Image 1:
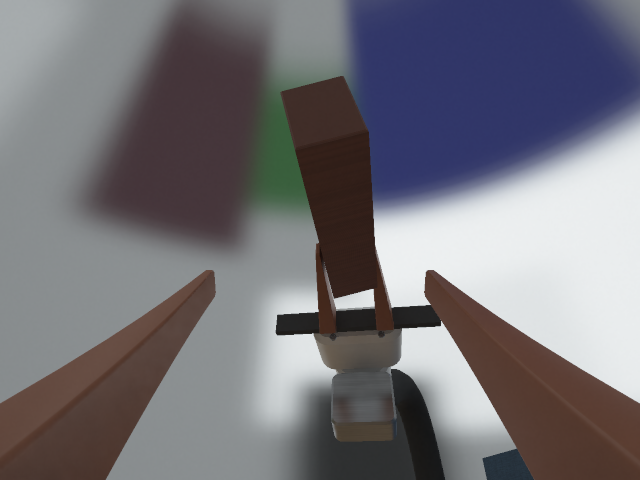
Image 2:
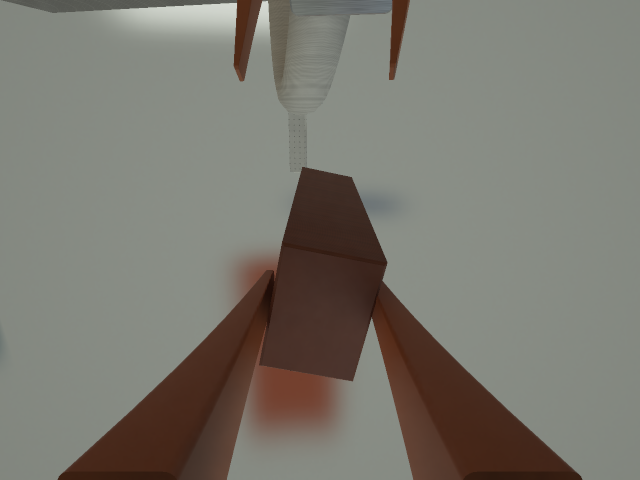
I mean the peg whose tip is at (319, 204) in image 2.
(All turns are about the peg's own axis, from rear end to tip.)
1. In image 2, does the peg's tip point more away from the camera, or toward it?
Away

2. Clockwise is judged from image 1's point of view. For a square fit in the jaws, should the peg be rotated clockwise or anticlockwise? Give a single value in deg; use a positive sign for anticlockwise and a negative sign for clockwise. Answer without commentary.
-11.8

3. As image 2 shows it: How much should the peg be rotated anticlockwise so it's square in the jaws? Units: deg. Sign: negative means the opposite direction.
11.8

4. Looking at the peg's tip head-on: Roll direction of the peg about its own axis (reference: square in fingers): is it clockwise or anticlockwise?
Anticlockwise
